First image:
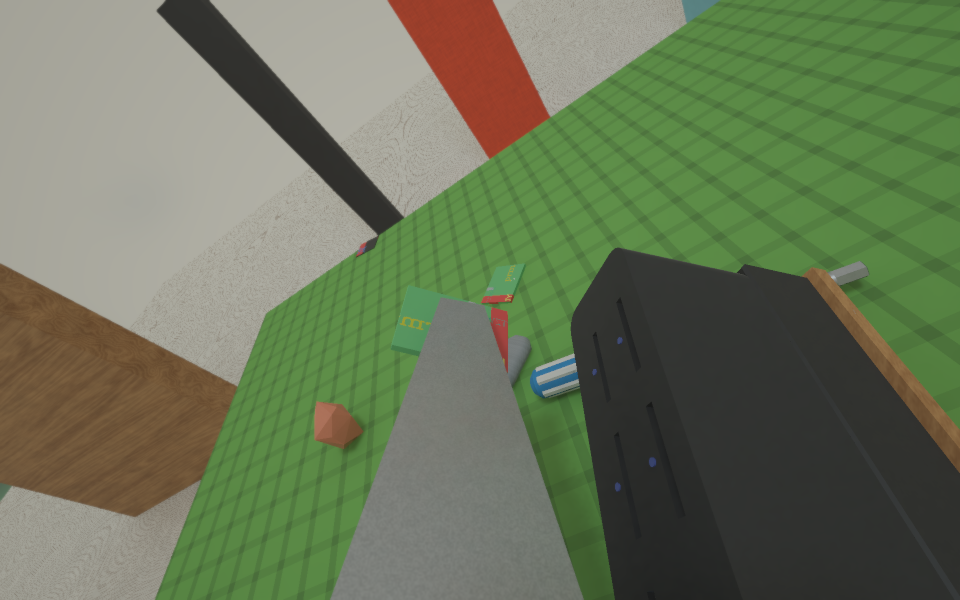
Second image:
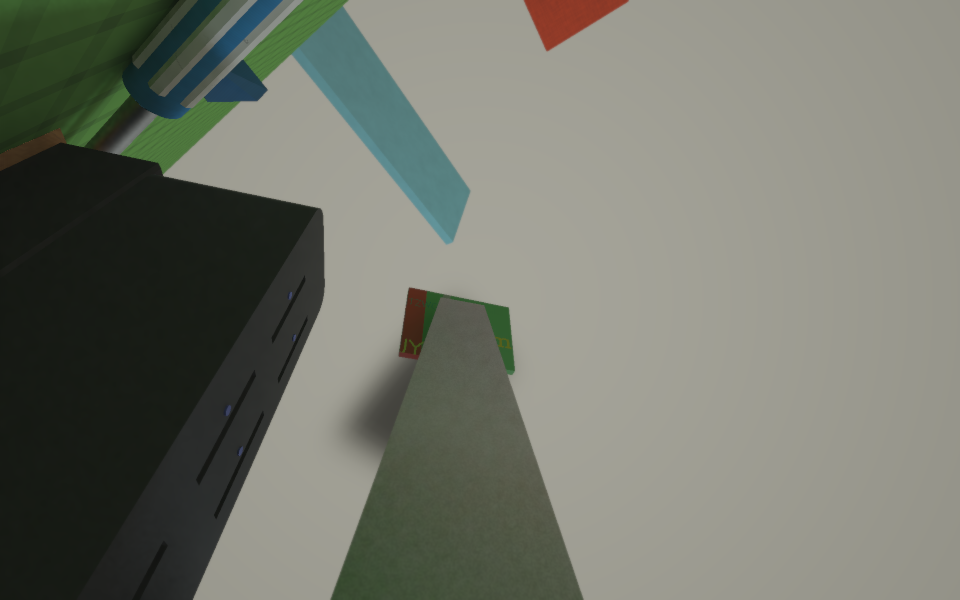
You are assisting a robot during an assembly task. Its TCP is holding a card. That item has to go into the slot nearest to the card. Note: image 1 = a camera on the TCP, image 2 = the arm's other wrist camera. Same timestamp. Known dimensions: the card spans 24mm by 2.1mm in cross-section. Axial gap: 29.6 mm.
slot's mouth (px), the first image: (601, 364)
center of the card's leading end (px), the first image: (506, 342)
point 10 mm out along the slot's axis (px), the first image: (570, 359)
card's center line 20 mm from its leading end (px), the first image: (441, 325)
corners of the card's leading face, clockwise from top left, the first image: (507, 311), (508, 372), (505, 377), (505, 316)
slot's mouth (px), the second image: (290, 306)
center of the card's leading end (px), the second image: (403, 319)
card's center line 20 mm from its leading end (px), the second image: (472, 332)
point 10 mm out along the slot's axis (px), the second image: (329, 313)
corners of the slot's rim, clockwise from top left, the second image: (305, 274), (305, 281), (272, 344), (271, 337)
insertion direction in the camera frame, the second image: [-0.97, -0.18, -0.15]
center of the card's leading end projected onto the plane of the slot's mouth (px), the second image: (293, 300)
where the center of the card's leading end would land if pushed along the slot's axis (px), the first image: (599, 357)
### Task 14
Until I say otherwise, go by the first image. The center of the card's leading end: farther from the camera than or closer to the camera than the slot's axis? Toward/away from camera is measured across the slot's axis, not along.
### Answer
farther
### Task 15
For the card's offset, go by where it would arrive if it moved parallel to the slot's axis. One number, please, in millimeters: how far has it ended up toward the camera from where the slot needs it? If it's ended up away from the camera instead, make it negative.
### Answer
-1 mm
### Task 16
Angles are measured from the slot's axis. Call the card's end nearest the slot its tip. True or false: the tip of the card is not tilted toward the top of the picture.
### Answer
True
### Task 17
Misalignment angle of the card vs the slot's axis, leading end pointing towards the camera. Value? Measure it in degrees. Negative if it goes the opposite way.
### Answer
-1.4
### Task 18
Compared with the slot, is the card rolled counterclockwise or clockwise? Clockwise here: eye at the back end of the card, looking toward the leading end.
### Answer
counterclockwise
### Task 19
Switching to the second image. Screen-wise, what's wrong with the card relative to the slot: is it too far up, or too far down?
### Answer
It's too far up on the screen.
